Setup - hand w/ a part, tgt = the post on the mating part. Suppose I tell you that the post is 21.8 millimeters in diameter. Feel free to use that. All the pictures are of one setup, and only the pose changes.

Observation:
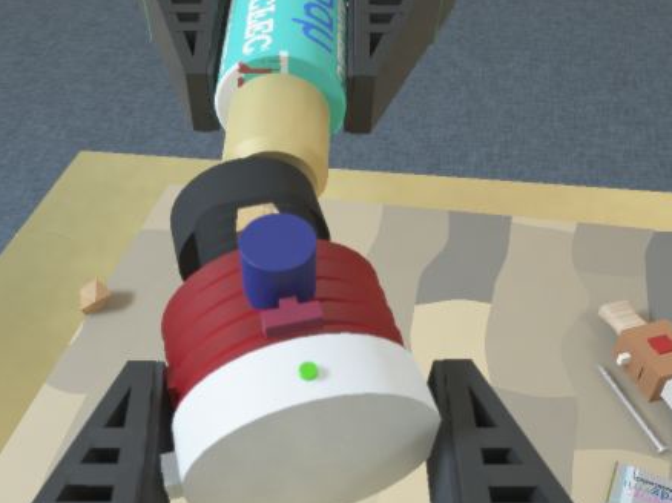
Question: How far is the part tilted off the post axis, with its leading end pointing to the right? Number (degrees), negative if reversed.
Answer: -16
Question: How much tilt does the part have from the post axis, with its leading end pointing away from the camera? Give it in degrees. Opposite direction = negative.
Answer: 4
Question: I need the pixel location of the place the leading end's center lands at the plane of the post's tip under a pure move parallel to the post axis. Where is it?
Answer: [247, 183]
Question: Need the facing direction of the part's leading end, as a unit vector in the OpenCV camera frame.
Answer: [-0.22, -0.77, 0.60]

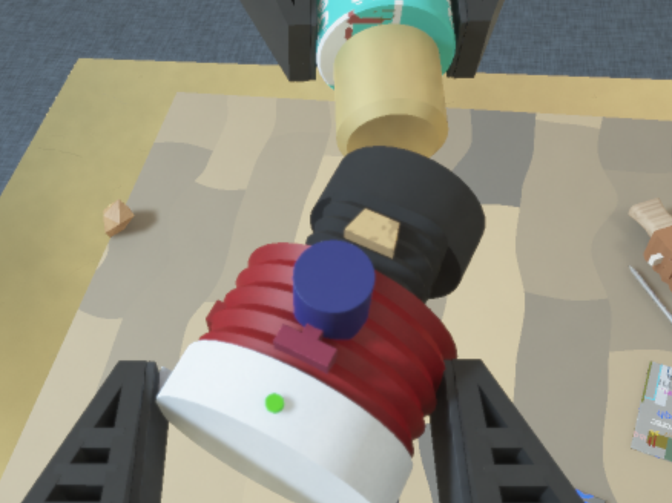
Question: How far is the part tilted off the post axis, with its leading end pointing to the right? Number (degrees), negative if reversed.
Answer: 27
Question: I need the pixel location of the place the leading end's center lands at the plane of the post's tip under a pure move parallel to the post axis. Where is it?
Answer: [403, 134]
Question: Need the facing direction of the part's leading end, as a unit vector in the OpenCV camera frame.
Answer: [0.47, -0.81, 0.35]

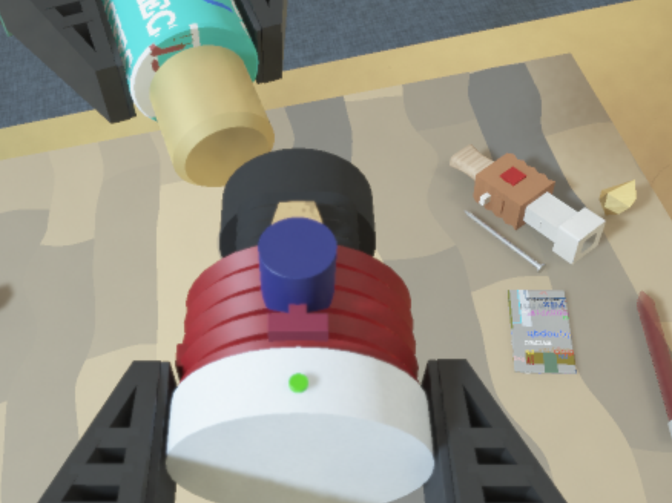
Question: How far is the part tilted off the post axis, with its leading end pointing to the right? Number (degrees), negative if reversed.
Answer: 17
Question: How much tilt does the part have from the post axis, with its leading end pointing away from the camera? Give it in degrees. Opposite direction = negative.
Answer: 11
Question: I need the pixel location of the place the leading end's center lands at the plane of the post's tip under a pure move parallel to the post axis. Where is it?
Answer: [270, 142]
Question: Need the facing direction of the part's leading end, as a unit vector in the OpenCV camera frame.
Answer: [0.02, -0.83, 0.56]

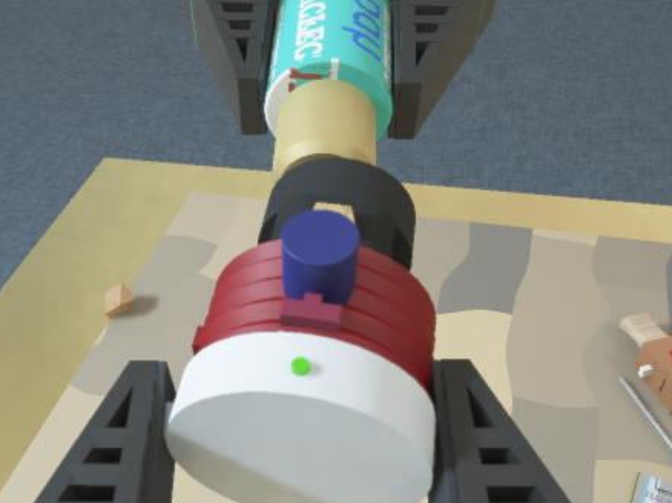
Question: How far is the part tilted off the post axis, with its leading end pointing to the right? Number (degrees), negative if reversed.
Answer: 6
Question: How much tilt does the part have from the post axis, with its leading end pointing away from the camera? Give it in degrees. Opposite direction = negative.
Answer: 3
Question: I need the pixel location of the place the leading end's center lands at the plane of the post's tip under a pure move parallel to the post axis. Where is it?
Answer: [342, 176]
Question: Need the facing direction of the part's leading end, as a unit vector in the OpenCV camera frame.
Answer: [0.19, -0.77, 0.61]

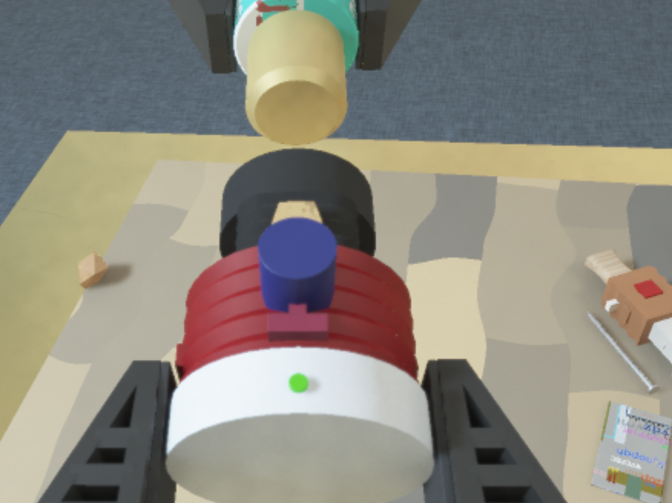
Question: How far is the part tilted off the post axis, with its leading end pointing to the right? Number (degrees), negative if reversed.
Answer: 0
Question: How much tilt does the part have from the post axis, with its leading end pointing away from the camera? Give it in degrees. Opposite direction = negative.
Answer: 0
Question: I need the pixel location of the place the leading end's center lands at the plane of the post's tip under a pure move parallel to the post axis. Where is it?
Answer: [296, 114]
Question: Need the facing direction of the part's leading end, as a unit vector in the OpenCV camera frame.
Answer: [0.02, -0.83, 0.56]

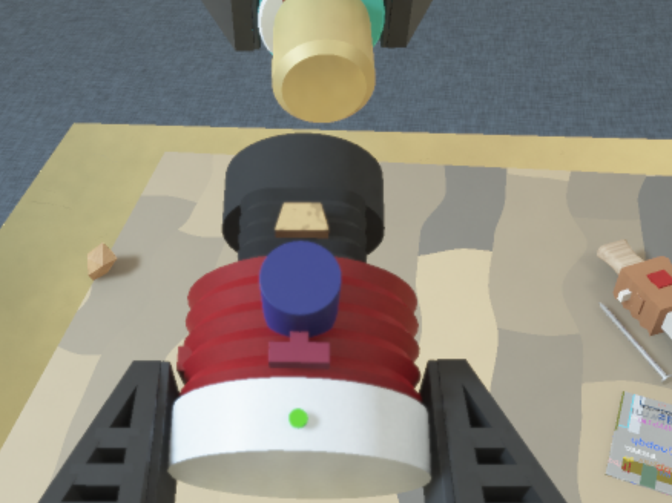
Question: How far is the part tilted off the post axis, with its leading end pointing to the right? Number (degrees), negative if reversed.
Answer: 2
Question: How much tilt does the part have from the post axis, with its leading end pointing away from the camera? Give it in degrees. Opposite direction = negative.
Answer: -10
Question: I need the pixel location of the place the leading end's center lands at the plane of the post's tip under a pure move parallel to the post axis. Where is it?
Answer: [302, 77]
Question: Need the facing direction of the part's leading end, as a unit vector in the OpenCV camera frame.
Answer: [0.04, -0.92, 0.40]

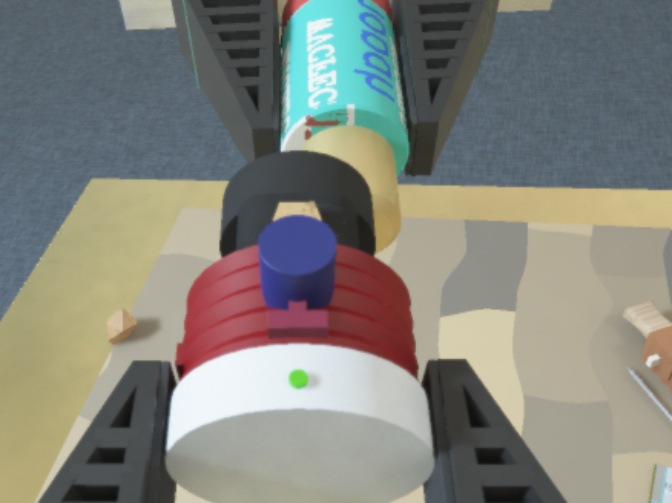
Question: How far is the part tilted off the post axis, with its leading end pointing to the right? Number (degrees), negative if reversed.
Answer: 0
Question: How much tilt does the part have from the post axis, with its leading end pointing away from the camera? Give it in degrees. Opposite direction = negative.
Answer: 0
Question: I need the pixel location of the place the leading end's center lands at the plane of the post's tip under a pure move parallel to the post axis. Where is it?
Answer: [297, 200]
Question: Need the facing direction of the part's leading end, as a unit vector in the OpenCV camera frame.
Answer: [0.02, -0.82, 0.58]

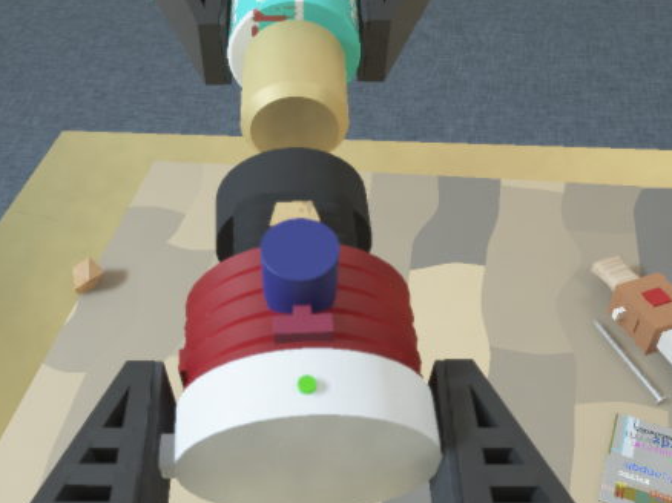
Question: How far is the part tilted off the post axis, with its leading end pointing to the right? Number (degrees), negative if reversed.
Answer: -3
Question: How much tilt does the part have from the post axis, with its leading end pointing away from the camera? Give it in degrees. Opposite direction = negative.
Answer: 0
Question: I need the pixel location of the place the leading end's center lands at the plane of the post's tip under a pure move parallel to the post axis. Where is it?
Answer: [290, 147]
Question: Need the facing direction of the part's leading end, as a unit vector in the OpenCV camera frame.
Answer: [-0.03, -0.83, 0.55]
